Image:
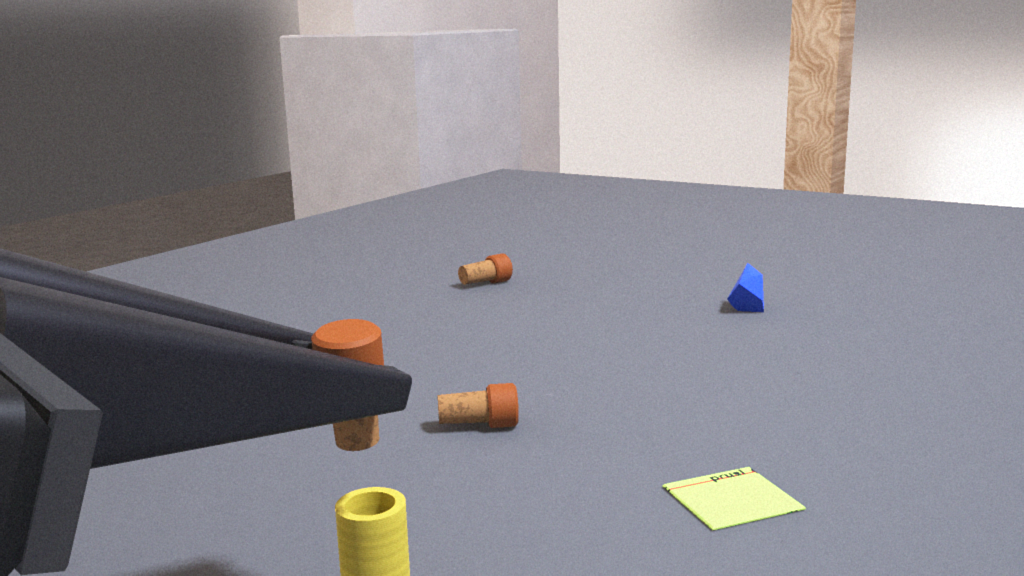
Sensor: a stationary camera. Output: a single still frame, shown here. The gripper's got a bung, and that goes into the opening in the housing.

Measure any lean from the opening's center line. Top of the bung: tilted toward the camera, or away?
Toward
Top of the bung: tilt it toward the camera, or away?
Away
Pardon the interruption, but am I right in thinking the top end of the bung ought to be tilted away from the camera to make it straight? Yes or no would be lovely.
Yes
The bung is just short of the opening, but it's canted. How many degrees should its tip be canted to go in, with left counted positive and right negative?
+2°
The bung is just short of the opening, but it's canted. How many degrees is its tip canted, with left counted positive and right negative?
-2°
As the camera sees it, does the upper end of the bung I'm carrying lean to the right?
No
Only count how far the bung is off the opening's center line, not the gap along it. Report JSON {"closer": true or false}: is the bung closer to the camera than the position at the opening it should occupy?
{"closer": false}
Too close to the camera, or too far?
Too far.
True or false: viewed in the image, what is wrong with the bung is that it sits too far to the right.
False
